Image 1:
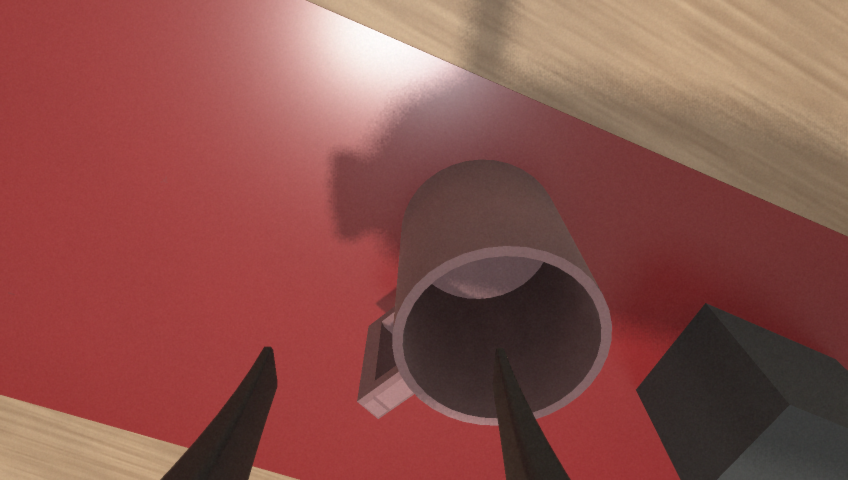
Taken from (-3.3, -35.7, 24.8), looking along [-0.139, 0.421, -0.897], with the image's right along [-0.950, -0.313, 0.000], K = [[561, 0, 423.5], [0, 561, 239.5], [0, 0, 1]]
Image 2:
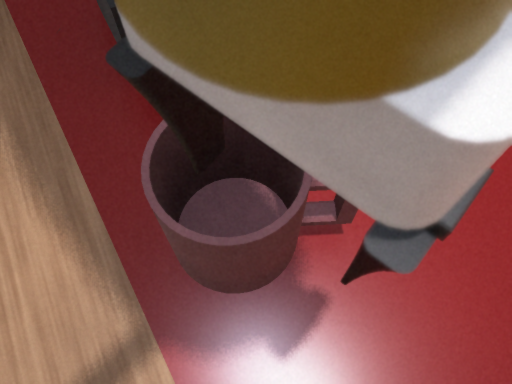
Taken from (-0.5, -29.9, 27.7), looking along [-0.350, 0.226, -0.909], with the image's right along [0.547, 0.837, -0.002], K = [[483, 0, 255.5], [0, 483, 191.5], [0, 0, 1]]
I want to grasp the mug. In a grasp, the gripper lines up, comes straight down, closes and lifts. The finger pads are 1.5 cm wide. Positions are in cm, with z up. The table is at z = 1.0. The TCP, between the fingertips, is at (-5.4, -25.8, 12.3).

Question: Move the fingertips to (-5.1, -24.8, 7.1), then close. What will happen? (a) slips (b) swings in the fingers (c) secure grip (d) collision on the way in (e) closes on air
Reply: c

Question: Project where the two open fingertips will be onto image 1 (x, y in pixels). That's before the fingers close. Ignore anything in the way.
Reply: (296, 294) and (461, 295)

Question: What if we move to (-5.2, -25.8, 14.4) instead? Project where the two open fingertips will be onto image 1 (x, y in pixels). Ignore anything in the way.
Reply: (246, 417) and (494, 419)

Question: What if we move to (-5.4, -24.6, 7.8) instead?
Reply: (298, 311) and (467, 312)
